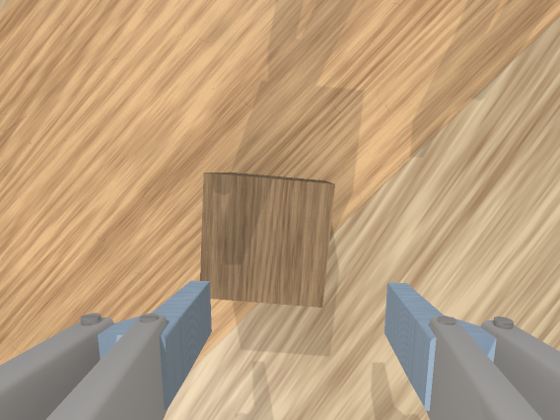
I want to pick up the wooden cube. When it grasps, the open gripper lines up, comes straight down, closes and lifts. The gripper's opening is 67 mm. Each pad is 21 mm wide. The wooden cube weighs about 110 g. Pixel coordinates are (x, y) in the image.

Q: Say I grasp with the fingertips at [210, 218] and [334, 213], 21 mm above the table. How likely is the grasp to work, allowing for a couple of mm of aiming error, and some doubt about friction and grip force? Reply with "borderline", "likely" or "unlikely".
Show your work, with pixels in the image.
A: Way in: clear.
The fingers overlap it by 35 mm from their tips.
Width at the pads: 58 mm
Once gripped, the pads press on it about 5° from head-on.
Weight: about 110 g
Center of mass: [270, 231], 7 mm horizontally from the middle of where it's gripped
The pads can hold that.
Answer: likely
